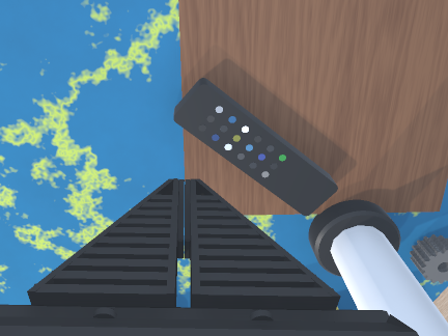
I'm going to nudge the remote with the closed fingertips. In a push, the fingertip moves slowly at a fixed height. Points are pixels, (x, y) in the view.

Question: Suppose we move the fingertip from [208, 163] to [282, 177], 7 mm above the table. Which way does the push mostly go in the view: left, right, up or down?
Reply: right

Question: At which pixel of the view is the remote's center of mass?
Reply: [256, 149]

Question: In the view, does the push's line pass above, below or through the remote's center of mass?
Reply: Below it

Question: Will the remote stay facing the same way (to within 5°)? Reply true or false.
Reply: false
